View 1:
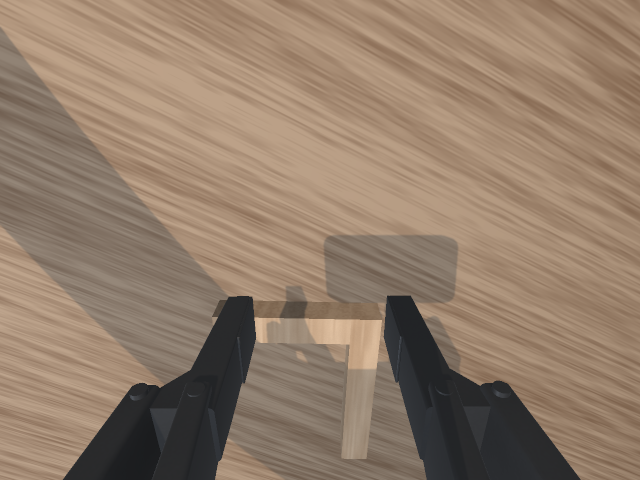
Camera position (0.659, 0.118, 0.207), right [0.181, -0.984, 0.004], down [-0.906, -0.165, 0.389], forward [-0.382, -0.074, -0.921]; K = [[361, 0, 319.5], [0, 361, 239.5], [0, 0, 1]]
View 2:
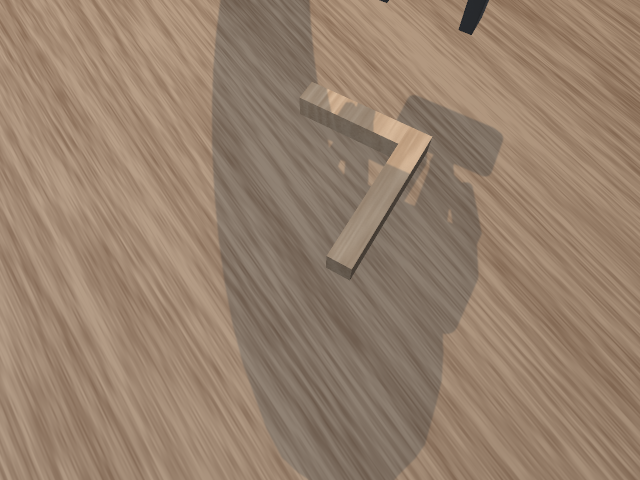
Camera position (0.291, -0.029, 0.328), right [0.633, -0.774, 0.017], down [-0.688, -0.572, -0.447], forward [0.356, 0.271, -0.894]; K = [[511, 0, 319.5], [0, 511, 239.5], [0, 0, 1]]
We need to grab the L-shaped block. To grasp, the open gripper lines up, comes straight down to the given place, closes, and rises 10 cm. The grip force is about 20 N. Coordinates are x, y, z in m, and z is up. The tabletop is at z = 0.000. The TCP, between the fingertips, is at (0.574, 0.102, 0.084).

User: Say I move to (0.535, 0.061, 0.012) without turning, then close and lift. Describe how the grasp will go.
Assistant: A finger hits the L-shaped block on the way in.

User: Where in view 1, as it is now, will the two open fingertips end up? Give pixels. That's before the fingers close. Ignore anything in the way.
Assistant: (329, 310) and (411, 310)

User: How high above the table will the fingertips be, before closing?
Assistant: 0.012 m
